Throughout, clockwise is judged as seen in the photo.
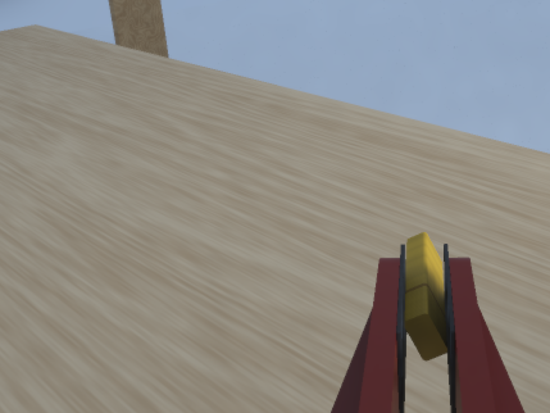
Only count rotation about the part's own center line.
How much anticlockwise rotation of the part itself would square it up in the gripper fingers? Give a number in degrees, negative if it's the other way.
-25
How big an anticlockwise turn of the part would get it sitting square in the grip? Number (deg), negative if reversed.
-25
